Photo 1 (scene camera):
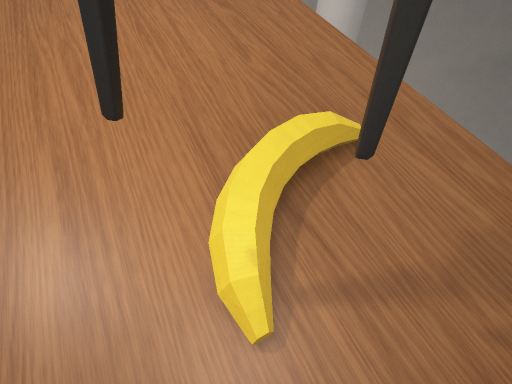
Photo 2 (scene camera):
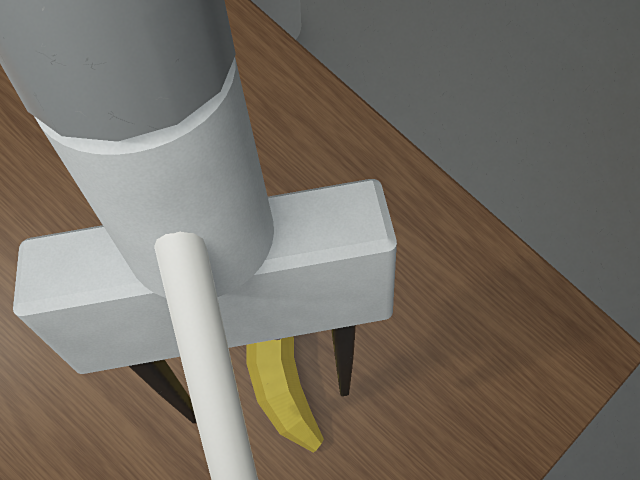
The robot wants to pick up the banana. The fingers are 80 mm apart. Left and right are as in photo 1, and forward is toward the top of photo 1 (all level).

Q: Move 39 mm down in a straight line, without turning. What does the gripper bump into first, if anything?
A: Nothing
